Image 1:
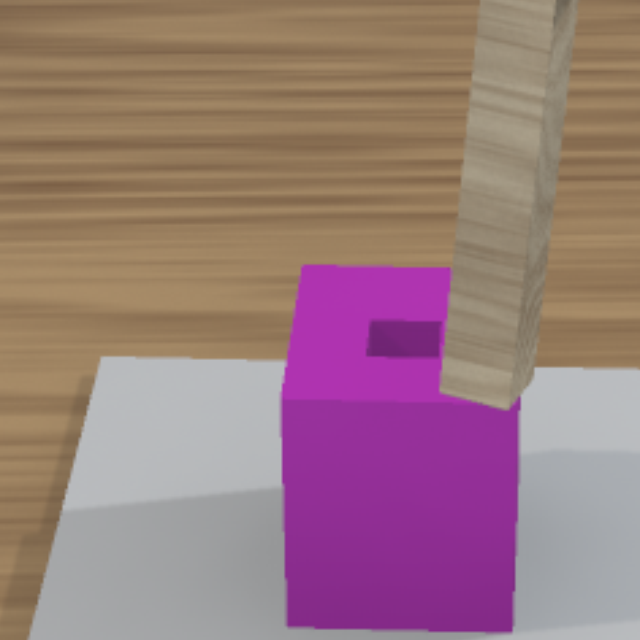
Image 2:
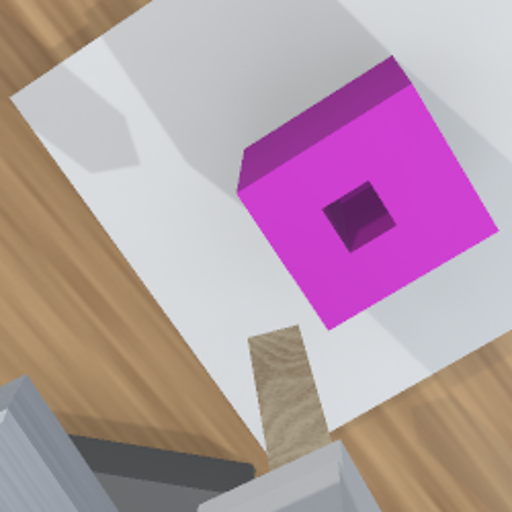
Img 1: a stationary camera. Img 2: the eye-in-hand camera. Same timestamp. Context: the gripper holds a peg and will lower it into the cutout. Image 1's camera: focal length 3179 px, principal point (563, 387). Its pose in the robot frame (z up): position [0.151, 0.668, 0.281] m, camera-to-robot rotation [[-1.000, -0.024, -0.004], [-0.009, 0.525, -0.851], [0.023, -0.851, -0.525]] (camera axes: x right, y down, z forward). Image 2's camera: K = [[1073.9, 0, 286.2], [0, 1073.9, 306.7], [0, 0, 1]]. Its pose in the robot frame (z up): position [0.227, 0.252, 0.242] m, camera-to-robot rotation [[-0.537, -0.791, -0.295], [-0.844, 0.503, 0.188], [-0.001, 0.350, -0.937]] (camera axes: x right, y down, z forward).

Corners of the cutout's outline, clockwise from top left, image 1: (370, 319), (441, 321), (438, 358), (365, 356)
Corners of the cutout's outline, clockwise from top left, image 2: (321, 209), (368, 180), (396, 225), (350, 253)
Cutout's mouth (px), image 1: (404, 338)
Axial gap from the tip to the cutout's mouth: 8.1 mm
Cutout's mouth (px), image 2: (359, 217)
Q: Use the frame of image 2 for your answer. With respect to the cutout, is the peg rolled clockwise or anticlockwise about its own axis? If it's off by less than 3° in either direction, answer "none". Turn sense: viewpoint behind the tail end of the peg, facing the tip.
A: Clockwise
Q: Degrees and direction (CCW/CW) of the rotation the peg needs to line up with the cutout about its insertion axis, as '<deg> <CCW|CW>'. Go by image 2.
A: 19 CCW
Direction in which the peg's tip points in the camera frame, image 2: [-0.10, -0.38, 0.92]
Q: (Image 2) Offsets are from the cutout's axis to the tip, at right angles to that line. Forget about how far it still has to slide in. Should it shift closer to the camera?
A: Yes
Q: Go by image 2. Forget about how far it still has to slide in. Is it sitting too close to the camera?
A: No
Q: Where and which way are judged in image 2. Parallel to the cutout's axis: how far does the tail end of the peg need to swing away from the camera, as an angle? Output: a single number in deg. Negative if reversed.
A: -3
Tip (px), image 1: (486, 388)
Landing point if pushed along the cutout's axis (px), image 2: (279, 337)
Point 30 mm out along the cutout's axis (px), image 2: (370, 266)
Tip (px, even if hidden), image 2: (278, 353)
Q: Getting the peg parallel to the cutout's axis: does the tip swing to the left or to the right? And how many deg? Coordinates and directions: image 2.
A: 6° right
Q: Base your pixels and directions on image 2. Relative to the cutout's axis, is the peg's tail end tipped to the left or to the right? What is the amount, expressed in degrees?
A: 6° right
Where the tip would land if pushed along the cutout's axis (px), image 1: (485, 438)
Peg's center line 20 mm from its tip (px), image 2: (289, 401)
